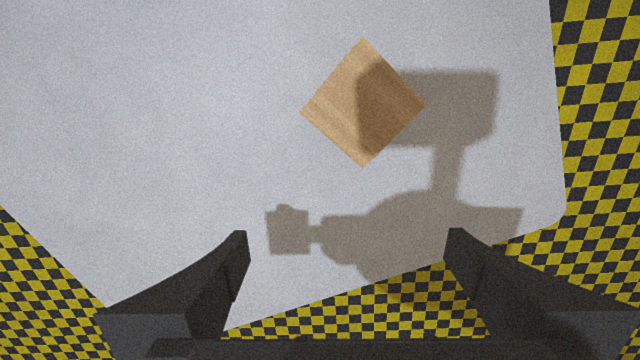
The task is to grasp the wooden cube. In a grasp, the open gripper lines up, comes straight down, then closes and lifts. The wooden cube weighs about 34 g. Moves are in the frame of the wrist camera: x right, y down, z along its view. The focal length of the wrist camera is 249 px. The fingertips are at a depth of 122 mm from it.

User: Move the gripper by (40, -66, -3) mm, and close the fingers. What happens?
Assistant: A finger hits the wooden cube on the way in.

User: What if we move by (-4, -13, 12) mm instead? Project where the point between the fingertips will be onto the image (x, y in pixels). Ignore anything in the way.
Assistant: (337, 214)
